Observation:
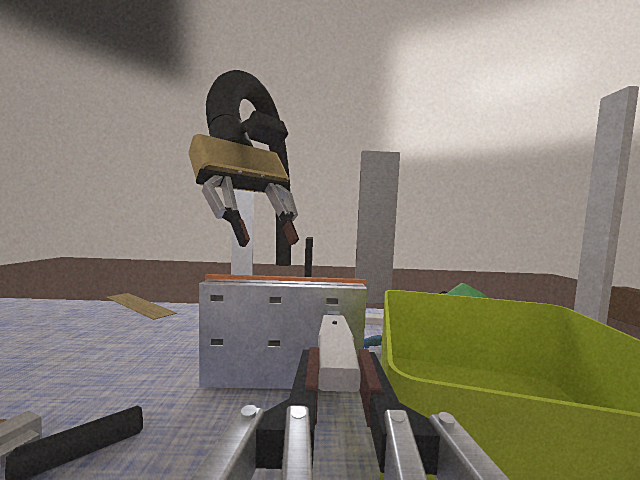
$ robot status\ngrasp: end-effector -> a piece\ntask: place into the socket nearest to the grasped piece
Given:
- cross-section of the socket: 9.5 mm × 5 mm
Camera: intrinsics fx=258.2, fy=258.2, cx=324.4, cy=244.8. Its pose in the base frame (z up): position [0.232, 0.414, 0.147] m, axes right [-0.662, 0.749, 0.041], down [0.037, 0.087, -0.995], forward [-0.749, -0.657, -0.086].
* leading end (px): (333, 313)
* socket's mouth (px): (332, 301)
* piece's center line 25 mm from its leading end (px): (334, 326)
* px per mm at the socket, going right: 1.2
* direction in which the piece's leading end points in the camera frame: [0.00, -0.09, 1.00]
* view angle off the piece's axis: 20 degrees
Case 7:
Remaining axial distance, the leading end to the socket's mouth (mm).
Can't tell exactly from this far: roughly 8 to 31 mm. A closer look would settle it.
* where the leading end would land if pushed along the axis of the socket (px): (331, 307)
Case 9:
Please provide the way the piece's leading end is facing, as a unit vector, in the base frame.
[-0.75, -0.66, 0.00]
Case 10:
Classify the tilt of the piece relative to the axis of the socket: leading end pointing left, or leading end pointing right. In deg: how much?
2 degrees right
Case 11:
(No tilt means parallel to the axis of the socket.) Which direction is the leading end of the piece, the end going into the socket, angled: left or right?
right
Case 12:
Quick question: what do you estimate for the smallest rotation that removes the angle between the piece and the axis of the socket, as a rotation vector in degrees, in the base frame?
[0, 0, 2]
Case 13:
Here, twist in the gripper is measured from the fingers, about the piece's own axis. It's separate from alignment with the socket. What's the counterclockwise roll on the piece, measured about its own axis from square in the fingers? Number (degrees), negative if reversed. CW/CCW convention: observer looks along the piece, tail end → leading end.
0
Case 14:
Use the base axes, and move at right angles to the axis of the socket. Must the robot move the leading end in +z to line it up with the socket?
yes
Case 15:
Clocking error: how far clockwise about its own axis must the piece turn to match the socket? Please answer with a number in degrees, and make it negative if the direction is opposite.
0
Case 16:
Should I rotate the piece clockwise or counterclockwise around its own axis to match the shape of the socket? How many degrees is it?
0 degrees
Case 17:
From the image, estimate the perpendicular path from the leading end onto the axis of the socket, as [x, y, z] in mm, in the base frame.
[0.0, 0.0, 4.9]
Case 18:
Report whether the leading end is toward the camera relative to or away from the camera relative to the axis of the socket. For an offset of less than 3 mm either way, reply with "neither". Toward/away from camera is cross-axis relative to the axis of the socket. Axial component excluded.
away
